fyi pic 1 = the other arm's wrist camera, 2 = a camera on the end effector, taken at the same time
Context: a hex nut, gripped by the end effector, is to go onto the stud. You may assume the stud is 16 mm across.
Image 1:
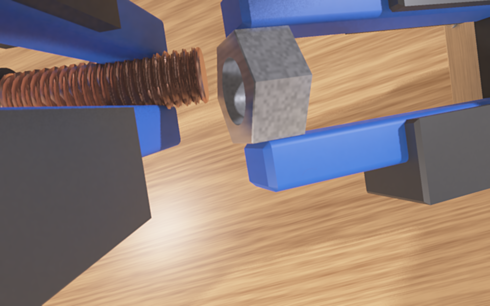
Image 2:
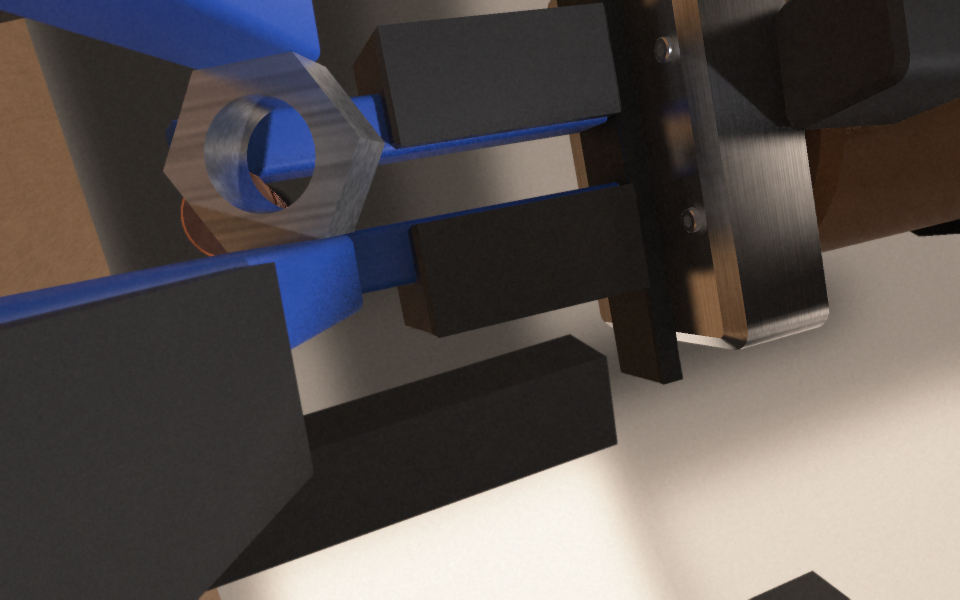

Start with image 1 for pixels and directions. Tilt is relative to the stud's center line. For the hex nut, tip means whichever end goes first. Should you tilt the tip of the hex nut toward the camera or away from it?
away
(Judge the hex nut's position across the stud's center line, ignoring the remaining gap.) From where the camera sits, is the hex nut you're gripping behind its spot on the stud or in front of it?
In front
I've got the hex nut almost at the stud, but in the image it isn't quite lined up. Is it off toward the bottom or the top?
bottom
